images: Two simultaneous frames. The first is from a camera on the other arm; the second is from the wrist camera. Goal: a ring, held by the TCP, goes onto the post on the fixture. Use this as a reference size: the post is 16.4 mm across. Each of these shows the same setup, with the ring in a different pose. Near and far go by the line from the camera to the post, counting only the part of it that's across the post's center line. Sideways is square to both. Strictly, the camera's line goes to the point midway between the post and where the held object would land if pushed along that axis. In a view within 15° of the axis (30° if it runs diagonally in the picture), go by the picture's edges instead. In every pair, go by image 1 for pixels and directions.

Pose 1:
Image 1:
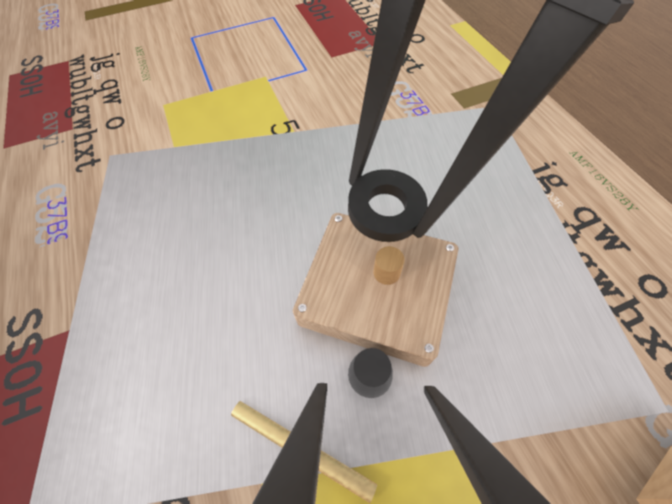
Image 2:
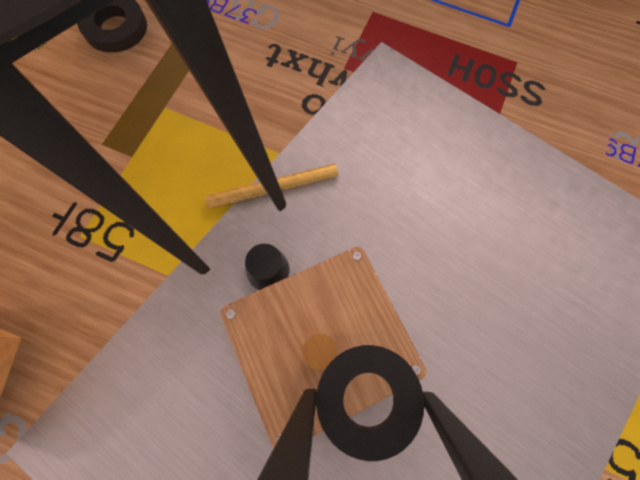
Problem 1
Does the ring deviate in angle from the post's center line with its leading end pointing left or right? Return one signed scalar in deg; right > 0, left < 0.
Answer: -2
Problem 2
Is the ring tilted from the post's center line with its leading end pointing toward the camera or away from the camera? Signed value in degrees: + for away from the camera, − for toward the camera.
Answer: +1
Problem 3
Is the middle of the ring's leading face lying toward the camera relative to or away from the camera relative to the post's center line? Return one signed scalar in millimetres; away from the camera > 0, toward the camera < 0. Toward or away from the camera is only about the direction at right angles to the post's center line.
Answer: +28.3

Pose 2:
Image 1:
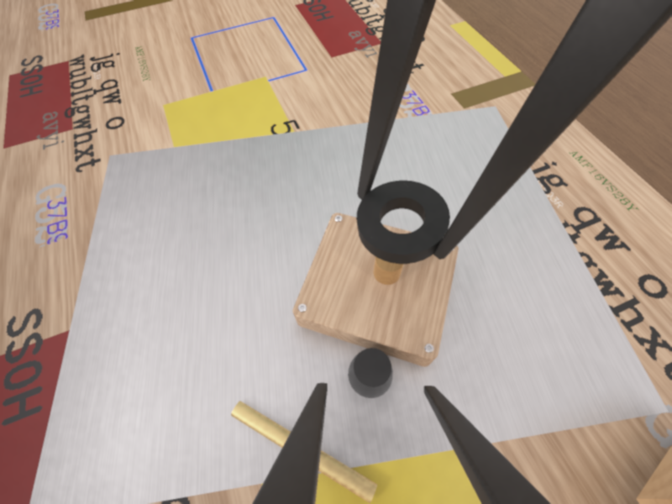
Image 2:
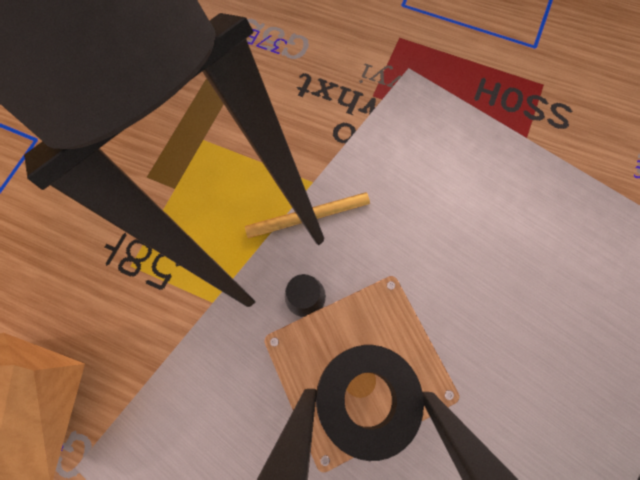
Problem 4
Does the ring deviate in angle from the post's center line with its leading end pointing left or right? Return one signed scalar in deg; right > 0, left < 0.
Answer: +6
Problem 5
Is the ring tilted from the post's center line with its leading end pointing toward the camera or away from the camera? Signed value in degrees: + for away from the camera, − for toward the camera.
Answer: 0
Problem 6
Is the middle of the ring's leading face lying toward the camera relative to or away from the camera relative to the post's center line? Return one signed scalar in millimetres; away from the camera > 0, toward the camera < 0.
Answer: +6.1

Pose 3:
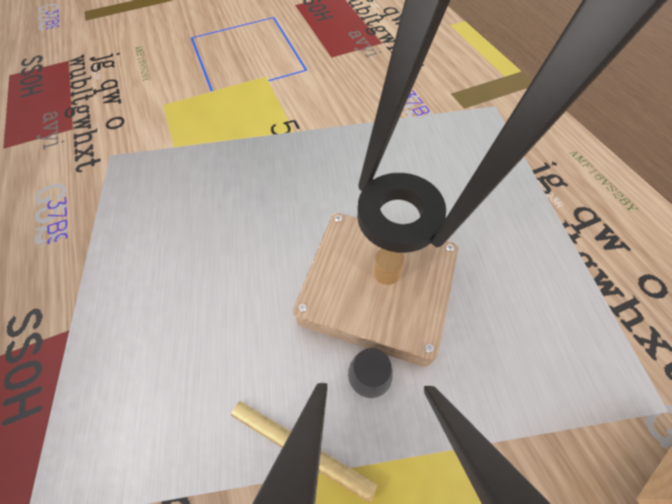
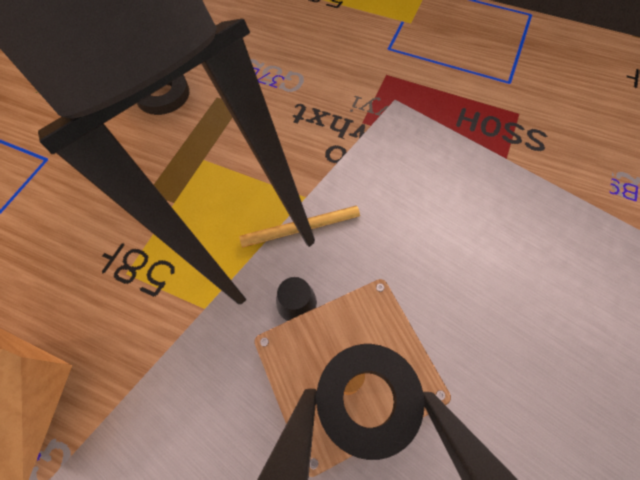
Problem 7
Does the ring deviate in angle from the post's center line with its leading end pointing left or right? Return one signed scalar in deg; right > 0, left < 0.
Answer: 0
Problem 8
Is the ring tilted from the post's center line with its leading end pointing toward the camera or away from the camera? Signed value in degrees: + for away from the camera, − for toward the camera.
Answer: 0
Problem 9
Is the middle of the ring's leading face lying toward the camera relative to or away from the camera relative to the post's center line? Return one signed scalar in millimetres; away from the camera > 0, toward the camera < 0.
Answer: +14.6

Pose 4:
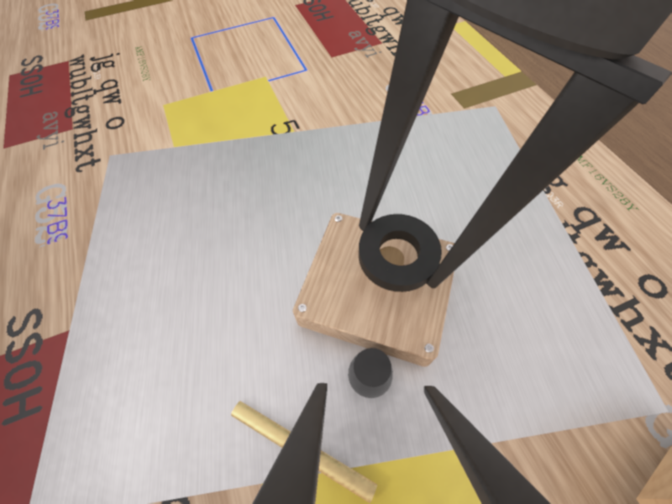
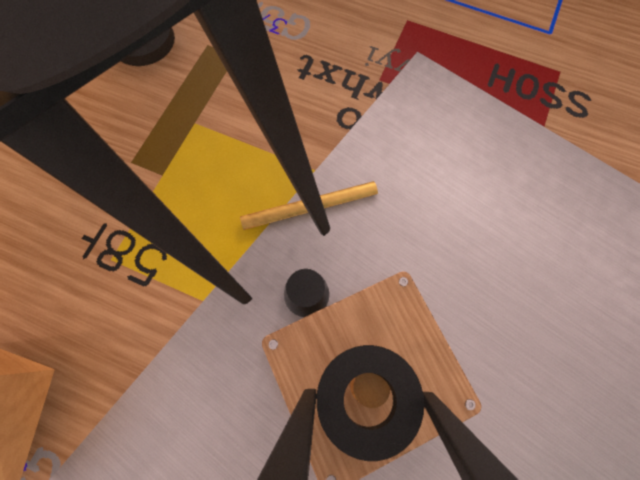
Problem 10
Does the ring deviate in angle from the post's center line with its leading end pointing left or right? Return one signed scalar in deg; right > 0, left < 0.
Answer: 0
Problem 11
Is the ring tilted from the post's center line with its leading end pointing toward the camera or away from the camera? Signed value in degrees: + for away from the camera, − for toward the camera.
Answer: 0
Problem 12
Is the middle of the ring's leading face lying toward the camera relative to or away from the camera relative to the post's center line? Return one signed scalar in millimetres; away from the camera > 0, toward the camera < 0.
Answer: +3.0

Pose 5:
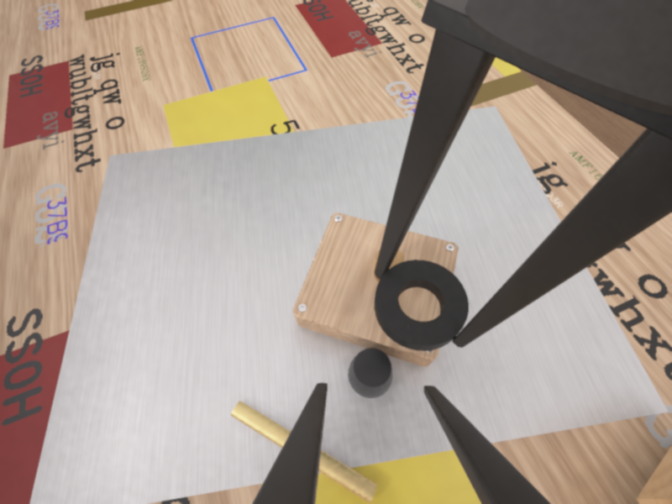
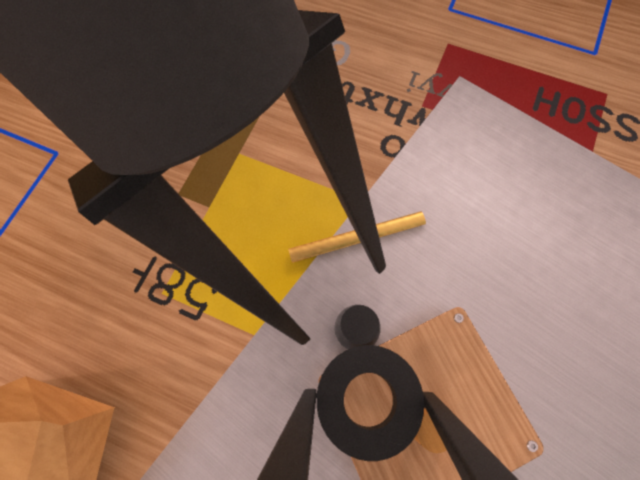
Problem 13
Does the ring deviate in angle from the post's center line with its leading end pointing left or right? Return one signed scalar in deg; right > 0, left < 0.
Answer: +2
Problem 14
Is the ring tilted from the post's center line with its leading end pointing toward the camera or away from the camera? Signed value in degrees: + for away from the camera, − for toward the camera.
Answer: -1
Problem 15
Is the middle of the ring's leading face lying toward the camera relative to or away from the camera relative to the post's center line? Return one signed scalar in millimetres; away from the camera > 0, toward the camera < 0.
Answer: -24.2
